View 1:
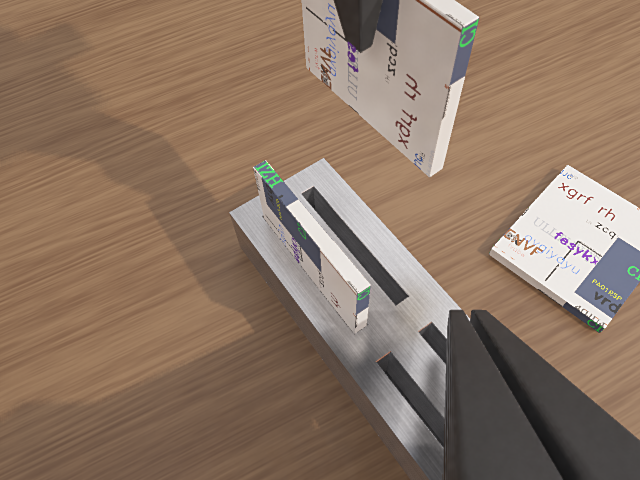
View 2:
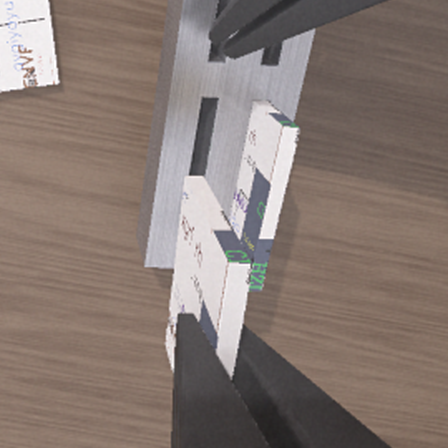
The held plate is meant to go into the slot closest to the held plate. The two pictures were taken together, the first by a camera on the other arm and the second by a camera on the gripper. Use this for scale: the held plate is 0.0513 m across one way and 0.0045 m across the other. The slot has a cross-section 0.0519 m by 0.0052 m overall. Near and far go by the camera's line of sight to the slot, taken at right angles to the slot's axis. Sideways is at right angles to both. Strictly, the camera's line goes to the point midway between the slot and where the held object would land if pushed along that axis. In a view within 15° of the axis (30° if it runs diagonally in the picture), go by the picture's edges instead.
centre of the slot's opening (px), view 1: (351, 241)
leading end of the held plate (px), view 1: (369, 115)
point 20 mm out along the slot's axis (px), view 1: (353, 208)
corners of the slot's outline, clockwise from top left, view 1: (301, 193), (313, 186), (408, 295), (395, 305)
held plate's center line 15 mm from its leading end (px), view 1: (372, 72)
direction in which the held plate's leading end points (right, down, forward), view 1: [0.03, 0.51, 0.86]
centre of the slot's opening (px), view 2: (196, 177)
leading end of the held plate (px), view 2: (182, 265)
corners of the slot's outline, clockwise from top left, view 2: (202, 97), (219, 98), (192, 248), (176, 247)
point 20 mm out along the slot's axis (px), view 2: (210, 201)
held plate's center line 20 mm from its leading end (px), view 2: (198, 305)
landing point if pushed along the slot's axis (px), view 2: (157, 199)
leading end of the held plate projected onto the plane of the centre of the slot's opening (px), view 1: (364, 206)

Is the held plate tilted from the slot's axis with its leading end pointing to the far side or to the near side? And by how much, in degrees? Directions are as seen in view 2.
0°

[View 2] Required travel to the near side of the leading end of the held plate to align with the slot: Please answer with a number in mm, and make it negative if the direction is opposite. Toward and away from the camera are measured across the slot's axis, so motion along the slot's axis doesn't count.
1.3

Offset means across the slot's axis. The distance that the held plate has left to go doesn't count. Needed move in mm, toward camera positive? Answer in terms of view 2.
1.3 mm

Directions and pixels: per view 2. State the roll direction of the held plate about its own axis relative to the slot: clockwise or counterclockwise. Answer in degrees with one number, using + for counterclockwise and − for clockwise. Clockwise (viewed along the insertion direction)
3

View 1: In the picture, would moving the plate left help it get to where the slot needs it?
Yes

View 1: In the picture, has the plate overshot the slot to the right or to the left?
It has overshot to the right.
